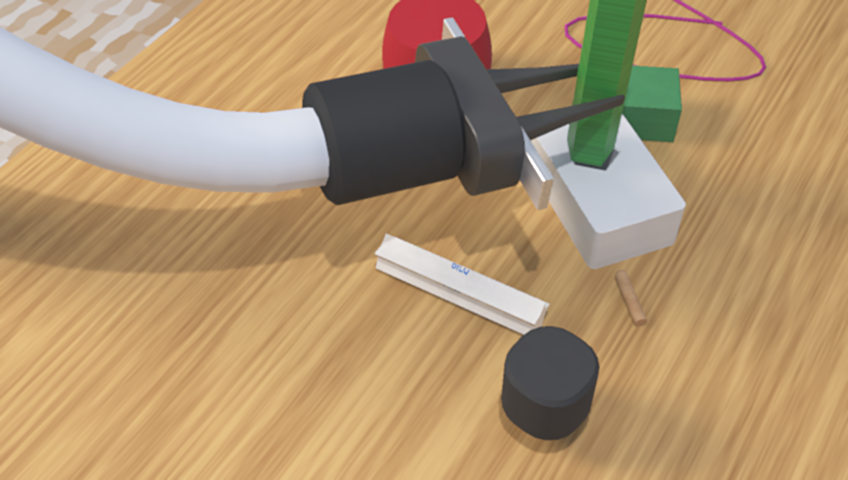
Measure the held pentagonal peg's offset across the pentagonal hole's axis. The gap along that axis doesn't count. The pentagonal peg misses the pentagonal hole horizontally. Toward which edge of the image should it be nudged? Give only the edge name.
right

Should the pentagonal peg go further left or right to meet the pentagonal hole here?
right
